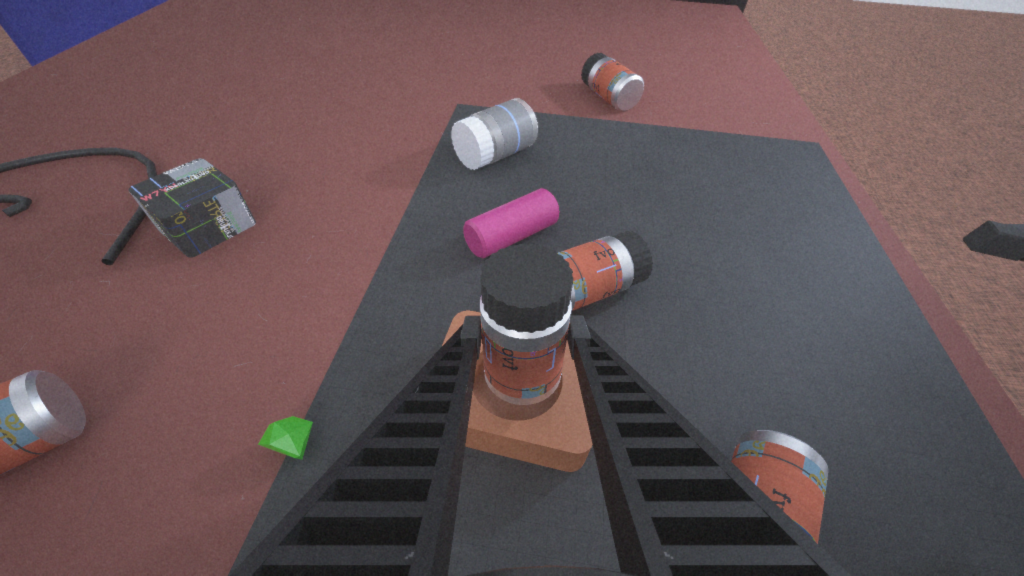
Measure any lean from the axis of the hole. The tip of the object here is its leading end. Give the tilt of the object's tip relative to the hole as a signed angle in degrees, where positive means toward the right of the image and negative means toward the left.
+2°

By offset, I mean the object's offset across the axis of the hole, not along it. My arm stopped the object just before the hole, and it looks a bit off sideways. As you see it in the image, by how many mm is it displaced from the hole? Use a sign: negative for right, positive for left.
-2 mm

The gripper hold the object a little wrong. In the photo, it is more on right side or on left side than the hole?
Right side

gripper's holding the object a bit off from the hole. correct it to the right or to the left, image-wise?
to the left

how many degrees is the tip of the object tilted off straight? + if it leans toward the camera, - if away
+3°

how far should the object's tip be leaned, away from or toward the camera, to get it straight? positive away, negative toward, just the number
+3°

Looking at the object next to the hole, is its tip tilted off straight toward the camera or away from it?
Its tip is tilted off toward the camera.

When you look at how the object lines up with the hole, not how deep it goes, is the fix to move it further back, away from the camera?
Yes
